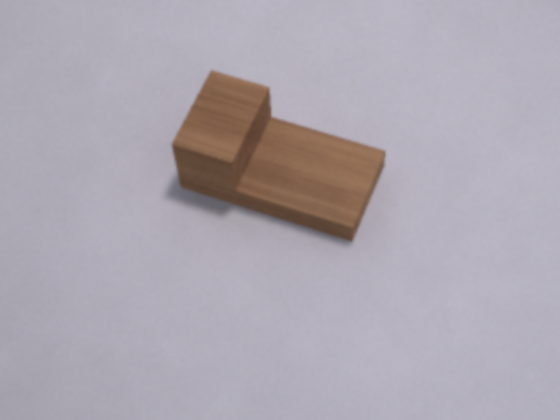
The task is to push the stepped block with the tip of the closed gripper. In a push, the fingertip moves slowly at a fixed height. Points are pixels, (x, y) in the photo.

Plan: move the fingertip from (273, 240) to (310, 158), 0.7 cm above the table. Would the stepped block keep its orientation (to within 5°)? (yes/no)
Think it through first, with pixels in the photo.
In the photo, it goes mostly up.
The center of mass is at (260, 154). Projected to the push's height, it's at (260, 162).
The push's line passes right of the center of mass.
Pushing up, right of the center of mass, turns it counterclockwise.
Answer: no
